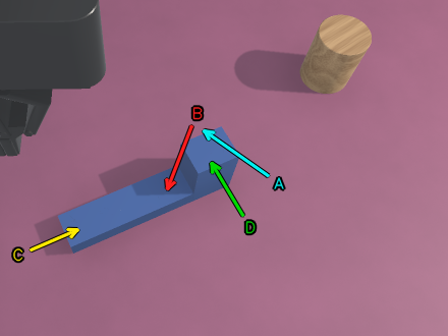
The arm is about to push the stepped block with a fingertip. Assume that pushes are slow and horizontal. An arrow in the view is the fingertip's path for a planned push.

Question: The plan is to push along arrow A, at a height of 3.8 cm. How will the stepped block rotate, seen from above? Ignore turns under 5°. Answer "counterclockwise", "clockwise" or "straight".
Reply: counterclockwise
